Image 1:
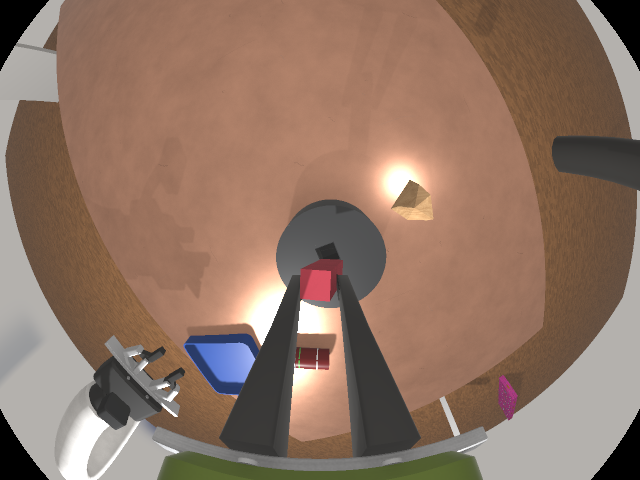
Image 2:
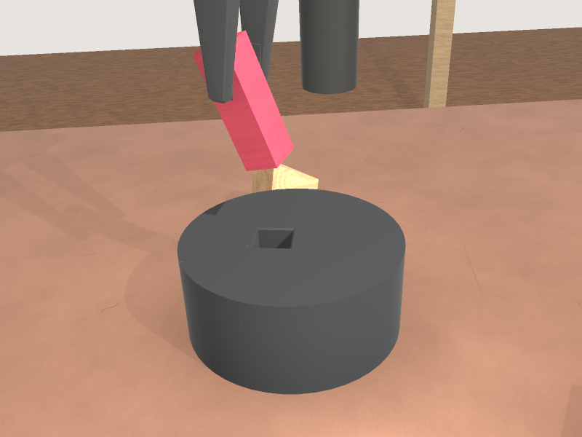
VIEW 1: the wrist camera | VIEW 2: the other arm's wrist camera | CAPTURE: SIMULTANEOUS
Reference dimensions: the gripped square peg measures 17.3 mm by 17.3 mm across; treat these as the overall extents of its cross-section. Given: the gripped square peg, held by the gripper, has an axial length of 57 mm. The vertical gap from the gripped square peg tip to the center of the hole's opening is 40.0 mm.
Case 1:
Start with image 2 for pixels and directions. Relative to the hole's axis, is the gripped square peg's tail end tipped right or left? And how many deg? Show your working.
Tip at [270, 159]
30 mm back along its center line: [244, 101]
If it were straight, that would be at [266, 95]
The difference has a component of 22.4 px left
At about 2.29 px/mm, that's 22.4 / 2.29 = 9.8 mm
Its tail end leans asin(9.8 / 30) = 19° that way, so its tip points right
Final answer: 19° left

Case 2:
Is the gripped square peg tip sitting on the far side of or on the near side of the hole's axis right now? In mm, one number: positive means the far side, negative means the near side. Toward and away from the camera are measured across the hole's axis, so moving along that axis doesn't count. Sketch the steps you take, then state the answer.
Image 2: tip at [270, 159], hole at [273, 237]
Image 1: tip at [331, 270], hole at [327, 254]
Let g be the gap along the axis, d the offset away from image 2's camera, and s the offset to the right in image 2
s ≈ 0.4 mm
In image 2 it looks 36.1 mm out along the axis: 0.86 g + 0.51 d = 36.1
In image 1 it looks 2.9 mm across the axis (right is positive): 0.87 d + 0.49 s = 2.9
Solving: g = 40.1 mm, d = 3.1 mm
Final answer: 3.1

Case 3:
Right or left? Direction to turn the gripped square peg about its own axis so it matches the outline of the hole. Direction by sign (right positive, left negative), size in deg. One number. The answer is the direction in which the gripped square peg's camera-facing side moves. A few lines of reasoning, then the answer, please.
Across its tip, its midline runs from [255, 161] to [285, 157]
Matched to the hole, that would run from [253, 164] to [287, 154]
So it's rolled about 22° left
Final answer: 22
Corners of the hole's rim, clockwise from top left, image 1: [315, 249], [333, 242], [339, 258], [322, 264]
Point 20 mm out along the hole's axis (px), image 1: [328, 261]
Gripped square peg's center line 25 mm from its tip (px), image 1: [325, 275]
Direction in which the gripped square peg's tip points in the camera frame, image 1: [0.21, -0.02, 0.98]
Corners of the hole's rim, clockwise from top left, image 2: [258, 228], [293, 229], [289, 247], [252, 246]
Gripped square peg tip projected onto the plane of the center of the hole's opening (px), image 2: [274, 234]
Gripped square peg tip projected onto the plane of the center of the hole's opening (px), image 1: [330, 252]

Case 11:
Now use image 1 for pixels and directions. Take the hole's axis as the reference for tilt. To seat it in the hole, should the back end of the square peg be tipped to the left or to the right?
right

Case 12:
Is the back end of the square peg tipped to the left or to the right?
left
